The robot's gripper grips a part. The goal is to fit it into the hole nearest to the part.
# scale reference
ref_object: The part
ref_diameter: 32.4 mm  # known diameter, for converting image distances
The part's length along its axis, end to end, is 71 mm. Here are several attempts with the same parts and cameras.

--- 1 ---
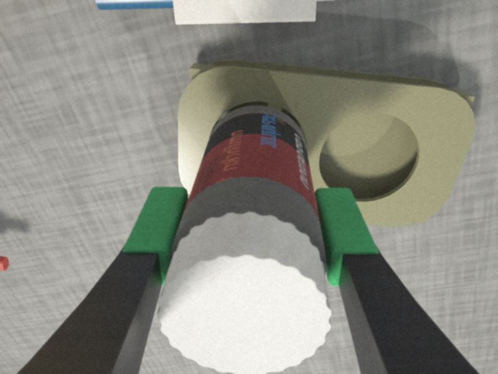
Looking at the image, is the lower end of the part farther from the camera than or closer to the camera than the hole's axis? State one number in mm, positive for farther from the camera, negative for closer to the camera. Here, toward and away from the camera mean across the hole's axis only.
-0.4
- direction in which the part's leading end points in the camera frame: [0.04, -0.52, 0.86]

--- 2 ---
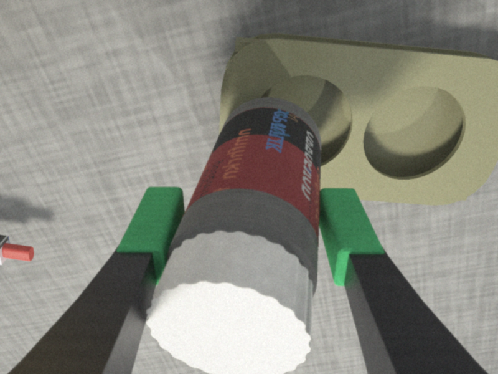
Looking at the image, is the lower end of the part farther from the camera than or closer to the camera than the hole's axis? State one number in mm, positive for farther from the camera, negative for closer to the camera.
1.7
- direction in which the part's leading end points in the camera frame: [0.15, -0.61, 0.78]

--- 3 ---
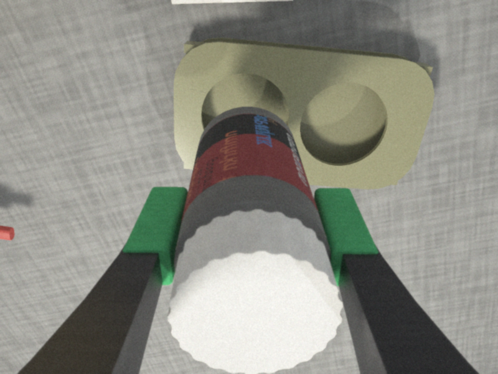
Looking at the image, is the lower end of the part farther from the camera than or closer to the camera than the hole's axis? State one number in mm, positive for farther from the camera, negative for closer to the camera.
4.0
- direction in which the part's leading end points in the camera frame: [-0.04, -0.50, 0.86]

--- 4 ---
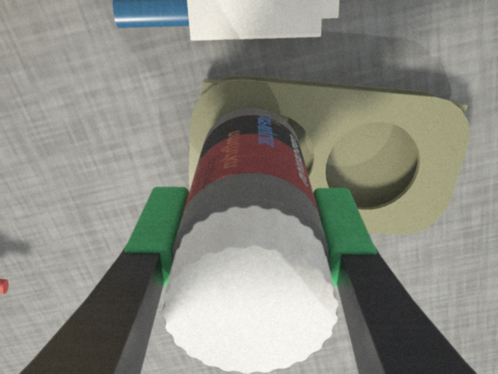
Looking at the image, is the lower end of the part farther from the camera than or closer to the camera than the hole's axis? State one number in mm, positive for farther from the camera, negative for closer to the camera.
-4.4
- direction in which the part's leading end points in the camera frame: [0.00, -0.49, 0.87]
